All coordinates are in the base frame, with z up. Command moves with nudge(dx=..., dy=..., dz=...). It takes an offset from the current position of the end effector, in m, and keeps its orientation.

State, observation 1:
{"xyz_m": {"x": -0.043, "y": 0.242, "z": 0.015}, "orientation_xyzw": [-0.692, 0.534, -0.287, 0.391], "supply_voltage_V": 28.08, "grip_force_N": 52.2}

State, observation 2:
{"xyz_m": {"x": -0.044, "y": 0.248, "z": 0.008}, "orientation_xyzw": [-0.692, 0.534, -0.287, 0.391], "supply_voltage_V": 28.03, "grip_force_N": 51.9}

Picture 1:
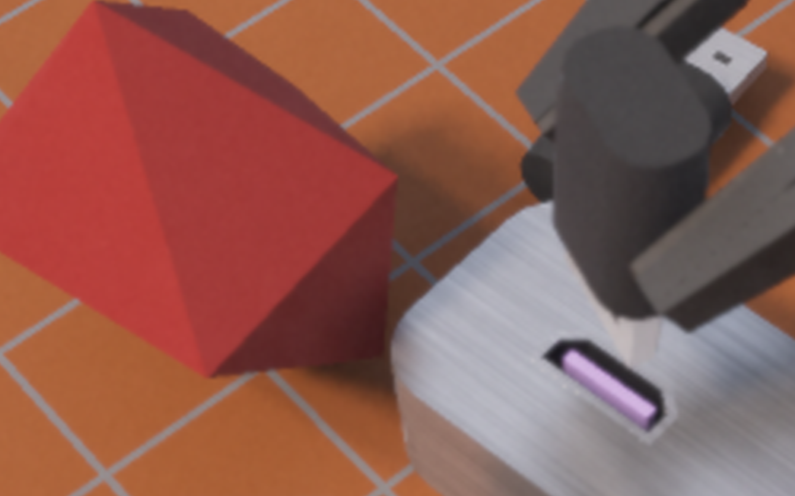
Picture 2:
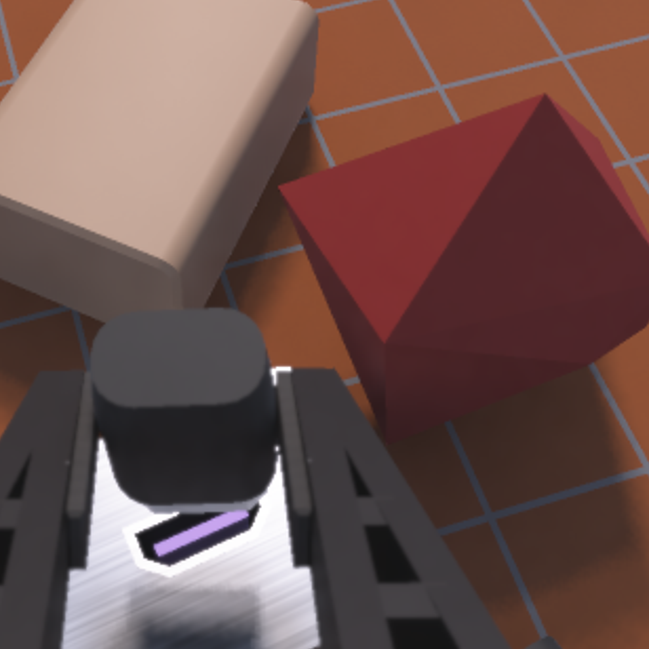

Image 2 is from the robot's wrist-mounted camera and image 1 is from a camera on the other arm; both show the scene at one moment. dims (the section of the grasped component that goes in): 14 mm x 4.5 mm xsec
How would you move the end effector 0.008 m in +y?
nudge(dx=0.000, dy=0.008, dz=0.000)
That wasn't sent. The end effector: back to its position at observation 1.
nudge(dx=0.001, dy=-0.006, dz=0.007)
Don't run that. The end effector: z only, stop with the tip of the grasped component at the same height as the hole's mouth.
nudge(dx=0.000, dy=0.000, dz=-0.012)
